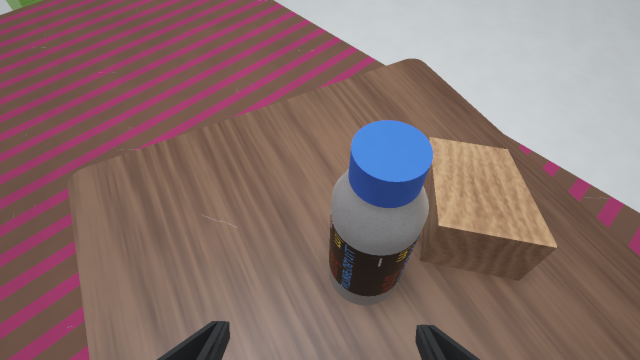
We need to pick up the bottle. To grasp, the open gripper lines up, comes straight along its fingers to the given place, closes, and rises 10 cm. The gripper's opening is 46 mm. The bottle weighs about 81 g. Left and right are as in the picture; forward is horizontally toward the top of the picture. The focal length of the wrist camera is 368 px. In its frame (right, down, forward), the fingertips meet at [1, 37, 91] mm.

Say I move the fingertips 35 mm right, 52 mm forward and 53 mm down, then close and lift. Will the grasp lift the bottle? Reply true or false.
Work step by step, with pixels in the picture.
Open fingertips: [349, 239] and [452, 241]
Their height above the table: 53 mm
Way in: a finger hits the bottle at [350, 246].
Answer: false

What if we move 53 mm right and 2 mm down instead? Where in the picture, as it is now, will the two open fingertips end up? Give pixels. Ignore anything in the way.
[442, 331] and [626, 335]

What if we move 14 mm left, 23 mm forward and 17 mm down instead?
[208, 270] and [350, 272]

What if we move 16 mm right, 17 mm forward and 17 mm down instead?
[299, 286] and [447, 289]

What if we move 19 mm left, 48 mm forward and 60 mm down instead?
[230, 254] and [330, 256]

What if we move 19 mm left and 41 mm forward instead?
[186, 194] and [333, 196]

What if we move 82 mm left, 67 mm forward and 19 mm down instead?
[58, 165] and [173, 167]
